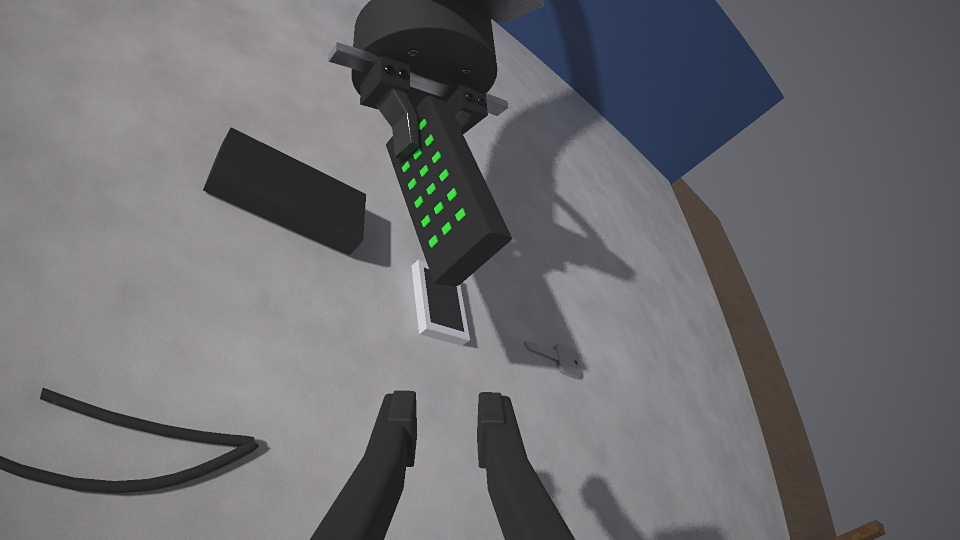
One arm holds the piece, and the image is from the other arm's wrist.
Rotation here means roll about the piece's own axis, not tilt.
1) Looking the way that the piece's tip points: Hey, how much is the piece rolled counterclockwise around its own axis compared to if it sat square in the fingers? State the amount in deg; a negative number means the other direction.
8

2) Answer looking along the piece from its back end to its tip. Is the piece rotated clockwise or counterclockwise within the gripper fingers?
Counterclockwise
